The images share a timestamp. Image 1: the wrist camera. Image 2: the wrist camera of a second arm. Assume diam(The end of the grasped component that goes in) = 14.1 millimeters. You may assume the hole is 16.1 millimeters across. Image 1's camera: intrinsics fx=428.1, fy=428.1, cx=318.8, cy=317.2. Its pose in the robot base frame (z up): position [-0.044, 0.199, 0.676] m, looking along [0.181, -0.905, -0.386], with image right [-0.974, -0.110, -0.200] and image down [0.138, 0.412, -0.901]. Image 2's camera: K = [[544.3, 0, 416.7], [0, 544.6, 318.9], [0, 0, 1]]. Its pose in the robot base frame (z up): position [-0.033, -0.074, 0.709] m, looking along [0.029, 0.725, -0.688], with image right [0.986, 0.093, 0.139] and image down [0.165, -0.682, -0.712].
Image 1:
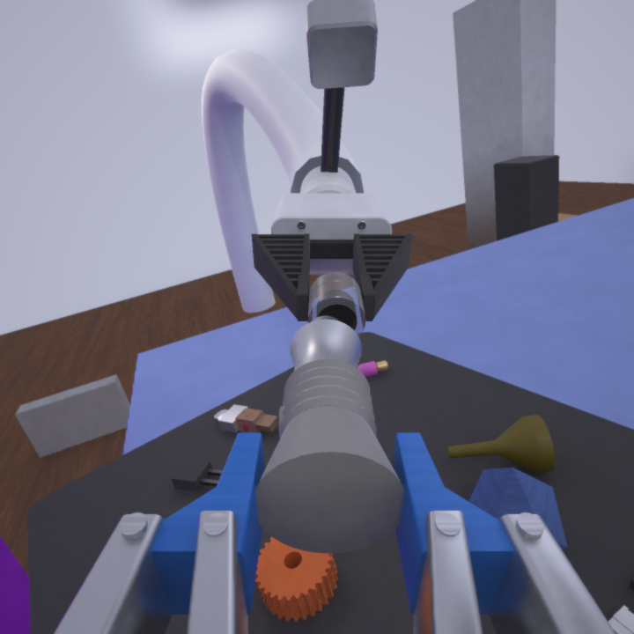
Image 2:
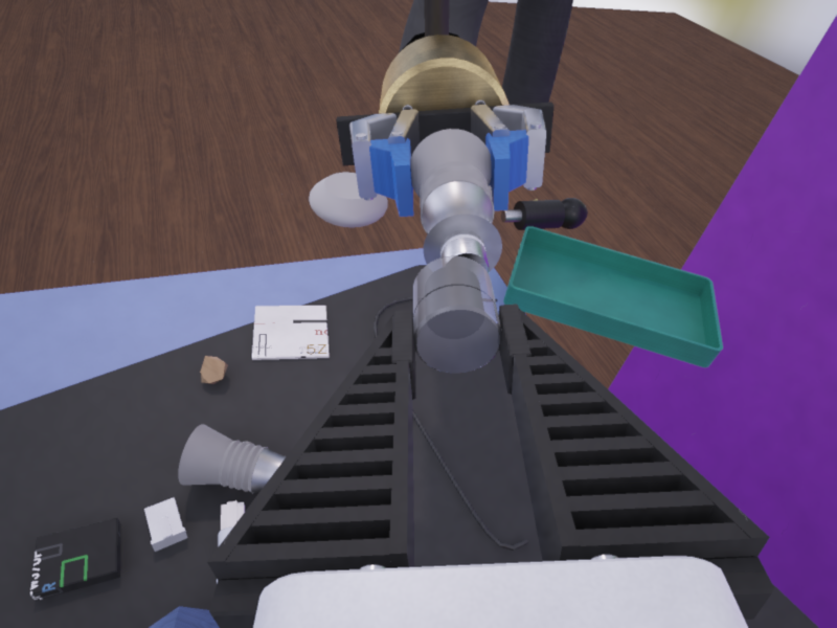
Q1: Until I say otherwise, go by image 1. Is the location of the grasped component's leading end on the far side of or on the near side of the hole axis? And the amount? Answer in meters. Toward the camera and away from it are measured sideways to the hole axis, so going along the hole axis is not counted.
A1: near side, 0.0008 m
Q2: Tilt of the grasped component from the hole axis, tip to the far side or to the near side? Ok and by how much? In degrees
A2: 0°
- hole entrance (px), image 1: [336, 322]
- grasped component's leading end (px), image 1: [325, 331]
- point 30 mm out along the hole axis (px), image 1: [340, 367]
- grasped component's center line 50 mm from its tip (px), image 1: [327, 425]
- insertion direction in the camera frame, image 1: [0.00, -0.49, 0.87]
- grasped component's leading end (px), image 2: [465, 272]
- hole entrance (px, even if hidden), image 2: [452, 289]
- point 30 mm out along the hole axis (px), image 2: [446, 237]
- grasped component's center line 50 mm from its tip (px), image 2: [454, 198]
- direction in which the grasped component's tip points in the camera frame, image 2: [0.01, 0.62, -0.79]
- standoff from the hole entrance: 0.0076 m
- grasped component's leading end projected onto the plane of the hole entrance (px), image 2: [468, 286]
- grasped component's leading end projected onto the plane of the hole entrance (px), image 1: [325, 321]
